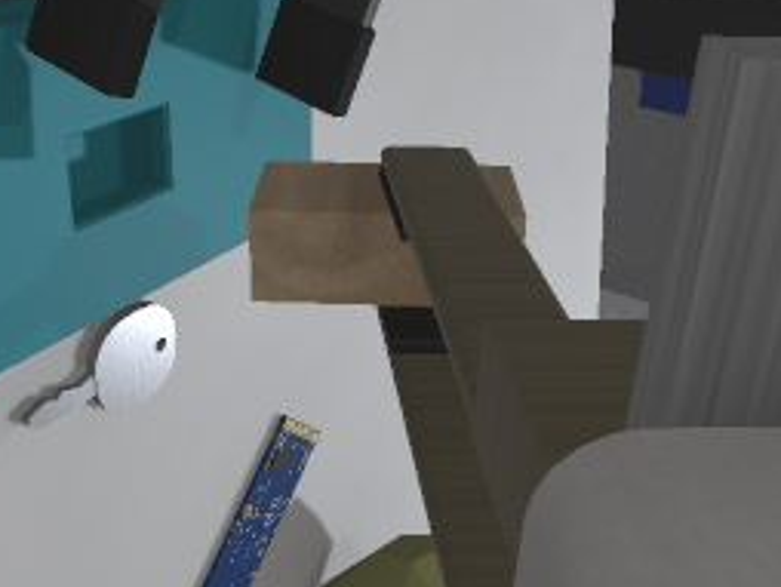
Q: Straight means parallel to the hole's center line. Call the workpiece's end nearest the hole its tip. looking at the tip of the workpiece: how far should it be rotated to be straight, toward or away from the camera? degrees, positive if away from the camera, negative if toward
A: +28°
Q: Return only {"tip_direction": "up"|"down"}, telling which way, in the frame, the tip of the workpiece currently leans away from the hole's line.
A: {"tip_direction": "down"}
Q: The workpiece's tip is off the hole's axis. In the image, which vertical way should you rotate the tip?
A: Up
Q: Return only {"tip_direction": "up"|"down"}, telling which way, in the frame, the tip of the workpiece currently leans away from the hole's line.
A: {"tip_direction": "down"}
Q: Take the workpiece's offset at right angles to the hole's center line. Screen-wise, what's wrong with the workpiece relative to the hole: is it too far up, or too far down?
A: It's too far down on the screen.
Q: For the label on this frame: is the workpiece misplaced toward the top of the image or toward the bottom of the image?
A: Bottom
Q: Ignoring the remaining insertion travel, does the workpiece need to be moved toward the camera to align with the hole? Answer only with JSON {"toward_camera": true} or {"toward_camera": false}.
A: {"toward_camera": true}
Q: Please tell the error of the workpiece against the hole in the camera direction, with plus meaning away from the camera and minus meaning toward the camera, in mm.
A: +1.4 mm
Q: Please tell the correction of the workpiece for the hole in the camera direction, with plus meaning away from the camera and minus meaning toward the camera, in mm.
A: -1.4 mm
